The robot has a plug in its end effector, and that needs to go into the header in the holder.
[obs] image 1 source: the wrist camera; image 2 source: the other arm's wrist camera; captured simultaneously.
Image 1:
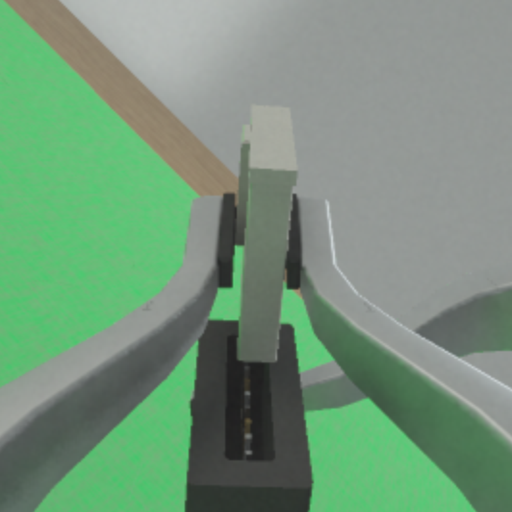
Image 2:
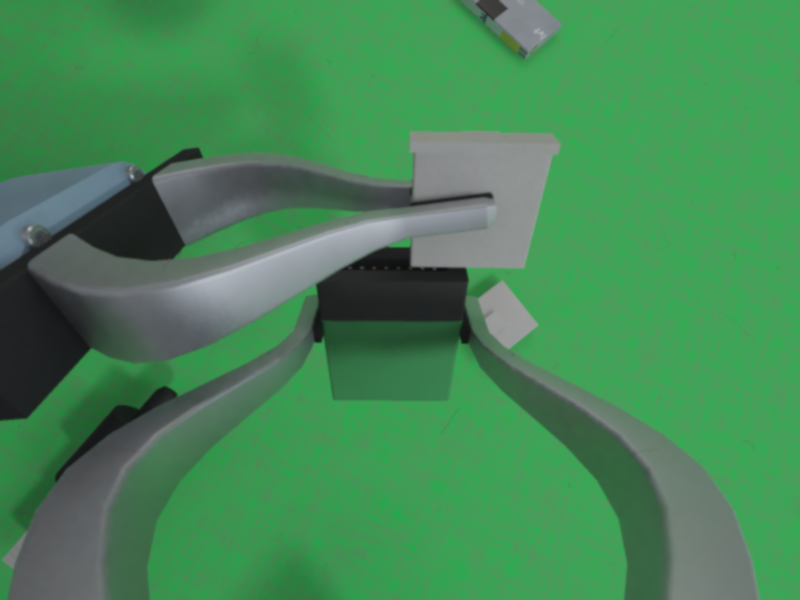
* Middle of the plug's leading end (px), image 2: (465, 261)
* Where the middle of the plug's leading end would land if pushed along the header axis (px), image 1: (256, 322)
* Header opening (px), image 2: (392, 263)
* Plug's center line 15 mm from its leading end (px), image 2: (473, 204)
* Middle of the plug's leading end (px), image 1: (257, 313)
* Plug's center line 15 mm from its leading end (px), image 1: (264, 225)
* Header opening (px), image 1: (248, 390)
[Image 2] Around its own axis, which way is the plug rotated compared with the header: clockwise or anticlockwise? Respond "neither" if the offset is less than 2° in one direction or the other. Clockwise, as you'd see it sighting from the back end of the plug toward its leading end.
neither
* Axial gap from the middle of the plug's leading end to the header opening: 1.7 mm
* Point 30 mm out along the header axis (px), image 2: (393, 139)
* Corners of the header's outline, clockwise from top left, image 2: (337, 255), (447, 256), (449, 271), (334, 269)
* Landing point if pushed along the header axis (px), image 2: (465, 267)
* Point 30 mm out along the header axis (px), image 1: (267, 184)
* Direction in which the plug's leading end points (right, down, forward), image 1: [-0.09, 0.92, 0.38]
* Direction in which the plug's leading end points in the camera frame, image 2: [-0.01, 0.77, 0.64]
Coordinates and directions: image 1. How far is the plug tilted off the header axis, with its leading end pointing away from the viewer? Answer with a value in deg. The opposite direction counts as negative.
1
